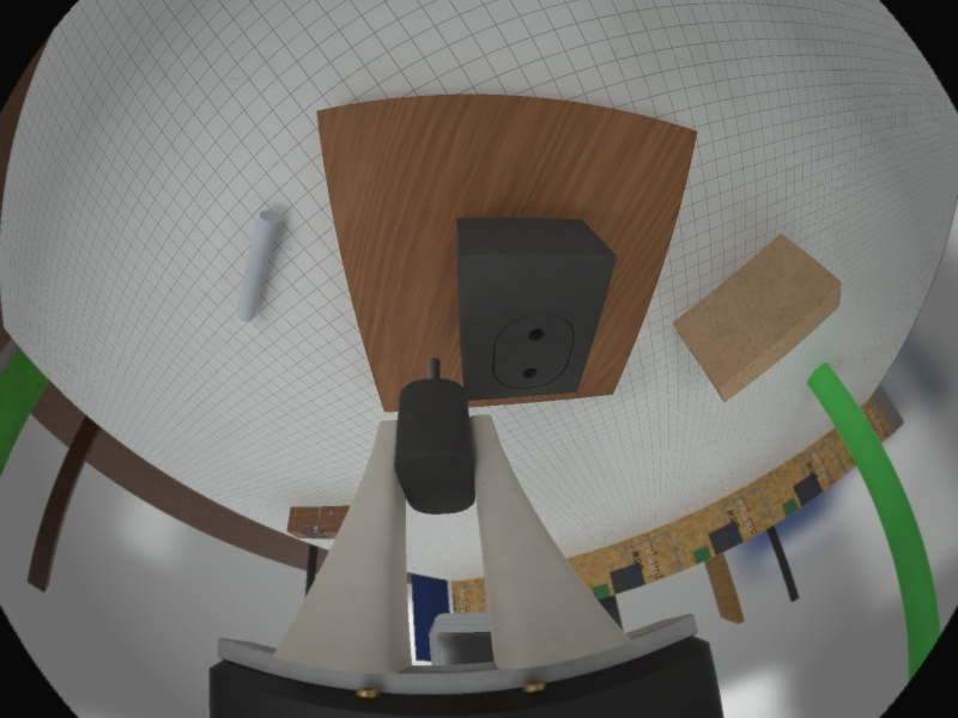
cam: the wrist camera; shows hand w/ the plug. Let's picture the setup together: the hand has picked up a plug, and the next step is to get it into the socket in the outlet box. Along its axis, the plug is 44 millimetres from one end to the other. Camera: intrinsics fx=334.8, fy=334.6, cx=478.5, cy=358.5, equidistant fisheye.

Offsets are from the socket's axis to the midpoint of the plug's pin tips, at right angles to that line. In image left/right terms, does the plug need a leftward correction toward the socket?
No
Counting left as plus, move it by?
-36.2 mm
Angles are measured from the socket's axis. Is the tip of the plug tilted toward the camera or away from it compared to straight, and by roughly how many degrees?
Away from the camera, 3°
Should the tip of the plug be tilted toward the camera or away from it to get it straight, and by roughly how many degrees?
Toward the camera, 3°
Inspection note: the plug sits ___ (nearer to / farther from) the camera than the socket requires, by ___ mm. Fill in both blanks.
Farther from, 3.1 mm
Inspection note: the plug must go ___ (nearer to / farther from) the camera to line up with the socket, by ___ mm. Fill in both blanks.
Nearer to, 3.1 mm
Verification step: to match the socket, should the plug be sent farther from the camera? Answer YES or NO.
NO
